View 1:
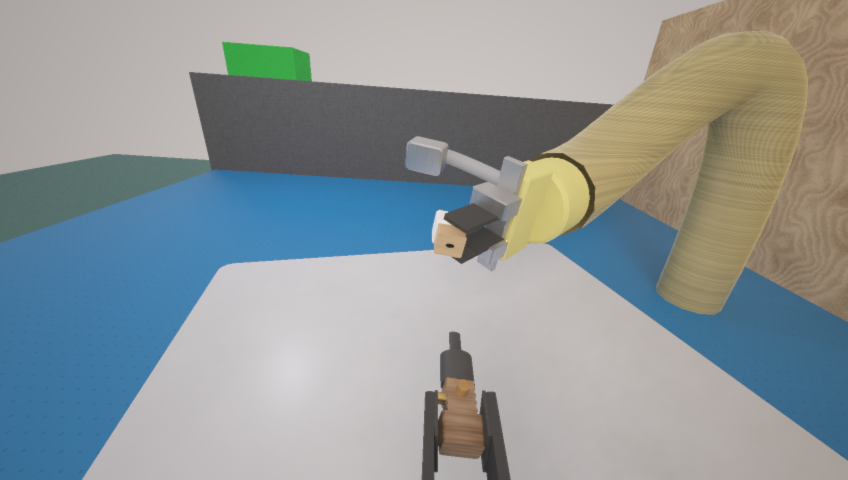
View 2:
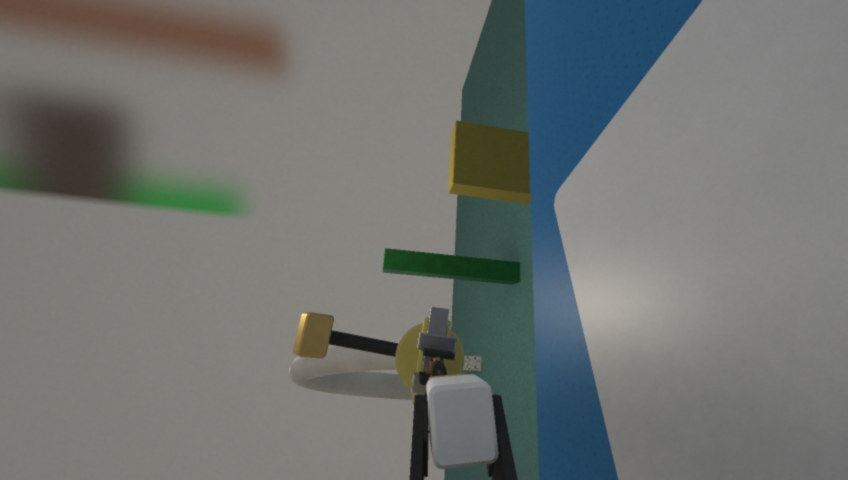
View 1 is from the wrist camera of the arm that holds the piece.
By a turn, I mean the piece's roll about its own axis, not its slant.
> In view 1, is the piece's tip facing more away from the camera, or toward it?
Away
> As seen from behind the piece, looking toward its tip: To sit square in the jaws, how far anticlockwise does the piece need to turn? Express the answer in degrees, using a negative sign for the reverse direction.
+12.1
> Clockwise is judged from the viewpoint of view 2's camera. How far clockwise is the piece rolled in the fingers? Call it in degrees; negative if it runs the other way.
-12.1
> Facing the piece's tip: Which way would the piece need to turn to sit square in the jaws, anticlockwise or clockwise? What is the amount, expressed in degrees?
Clockwise, 12.1°
